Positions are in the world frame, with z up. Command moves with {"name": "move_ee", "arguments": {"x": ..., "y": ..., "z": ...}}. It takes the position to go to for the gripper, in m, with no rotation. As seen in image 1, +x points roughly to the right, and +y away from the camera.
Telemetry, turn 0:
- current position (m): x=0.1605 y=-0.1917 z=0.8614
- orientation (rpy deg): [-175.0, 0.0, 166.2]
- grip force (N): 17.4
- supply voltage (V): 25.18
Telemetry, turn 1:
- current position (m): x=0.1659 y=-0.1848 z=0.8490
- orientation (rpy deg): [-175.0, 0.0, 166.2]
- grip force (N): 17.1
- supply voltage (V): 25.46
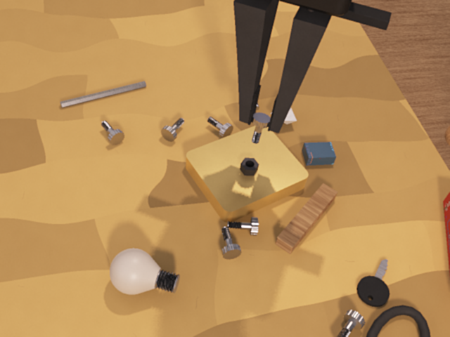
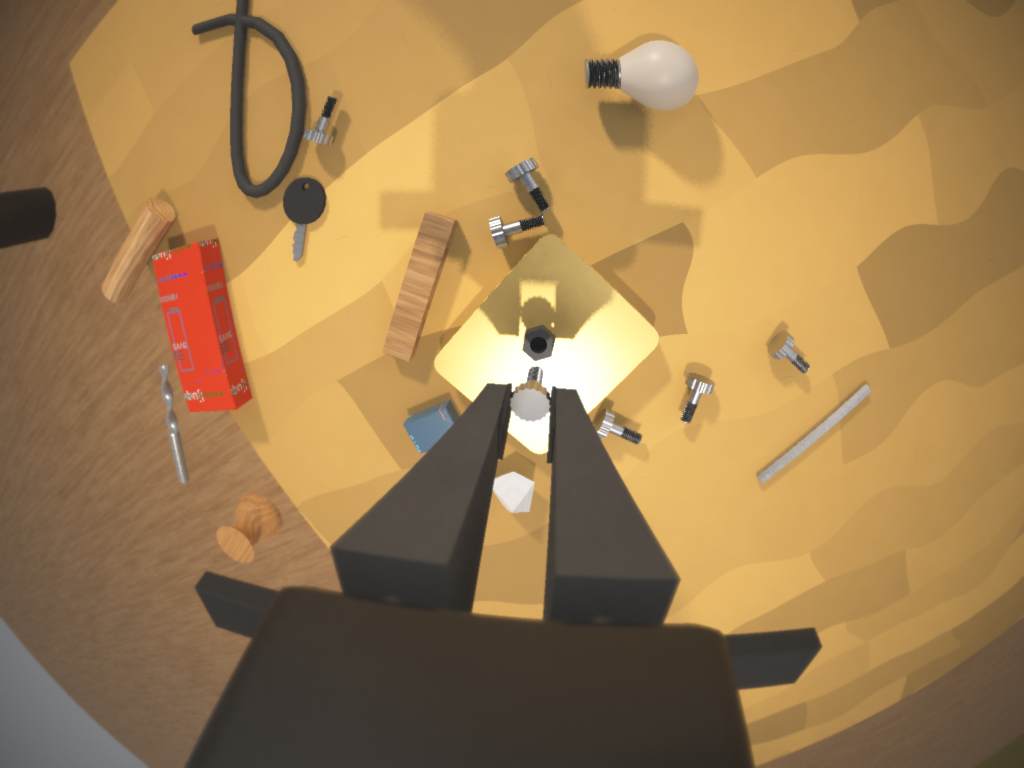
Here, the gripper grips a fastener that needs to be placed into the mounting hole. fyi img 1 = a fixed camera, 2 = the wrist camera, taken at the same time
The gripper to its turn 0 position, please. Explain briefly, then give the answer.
Now at x=0.1659 y=-0.1848 z=0.8490
Move by x=-0.0054 y=-0.0069 z=0.0124
x: 0.1659 - 0.0054 = 0.1605
y: -0.1848 - 0.0069 = -0.1917
z: 0.8490 + 0.0124 = 0.8614
Final answer: {"name": "move_ee", "arguments": {"x": 0.1605, "y": -0.1917, "z": 0.8614}}
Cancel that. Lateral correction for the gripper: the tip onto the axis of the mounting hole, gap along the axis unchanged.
{"name": "move_ee", "arguments": {"x": 0.1649, "y": -0.1892, "z": 0.8490}}
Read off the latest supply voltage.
25.46 V
